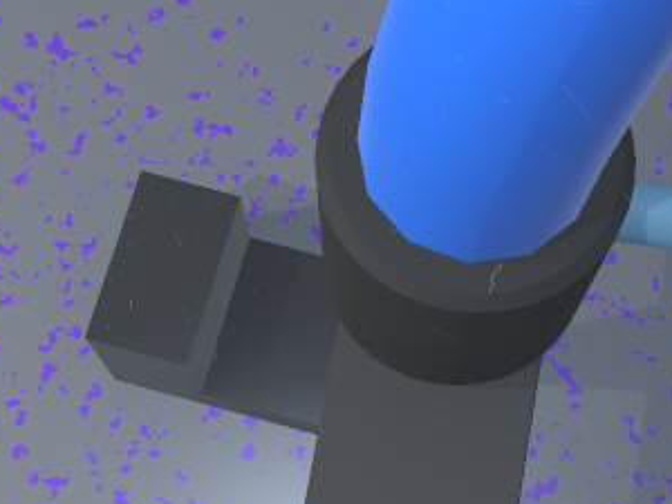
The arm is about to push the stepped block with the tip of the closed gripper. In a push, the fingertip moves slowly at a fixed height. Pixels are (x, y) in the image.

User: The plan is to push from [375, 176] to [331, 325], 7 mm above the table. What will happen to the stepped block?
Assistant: It slides, and turns clockwise by about 25° (seen from above).
